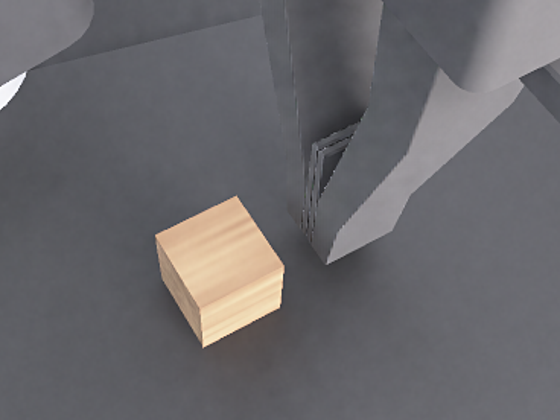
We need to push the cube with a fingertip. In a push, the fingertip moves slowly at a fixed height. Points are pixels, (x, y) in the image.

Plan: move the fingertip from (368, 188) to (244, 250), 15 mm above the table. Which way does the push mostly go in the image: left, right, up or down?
left

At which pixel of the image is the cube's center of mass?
(219, 272)

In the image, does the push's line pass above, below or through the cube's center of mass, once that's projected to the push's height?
Through it

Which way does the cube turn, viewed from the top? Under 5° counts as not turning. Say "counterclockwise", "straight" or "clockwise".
straight
